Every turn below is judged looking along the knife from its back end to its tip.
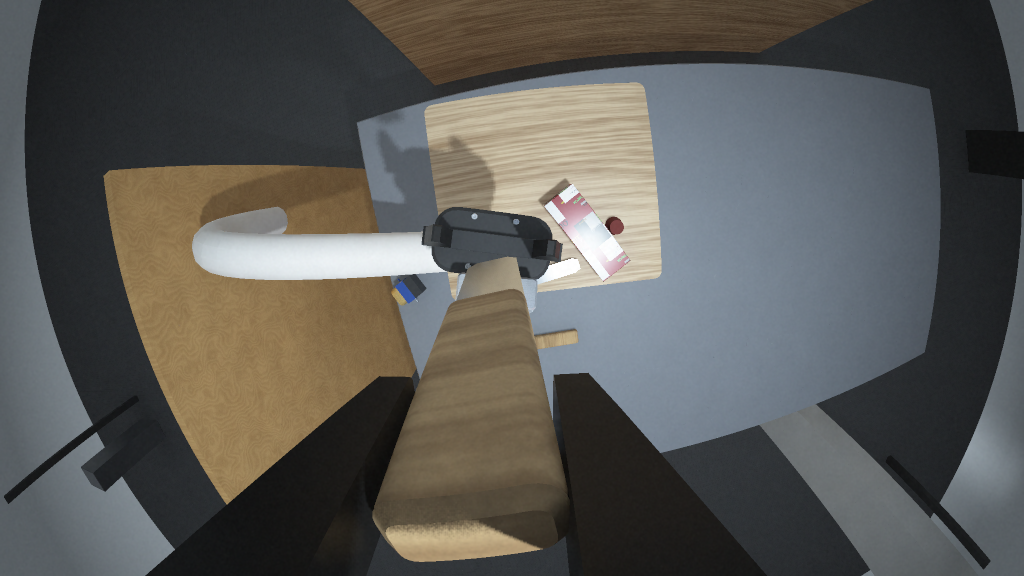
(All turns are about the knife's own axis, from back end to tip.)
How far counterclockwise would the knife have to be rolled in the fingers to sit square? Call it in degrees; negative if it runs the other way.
-10
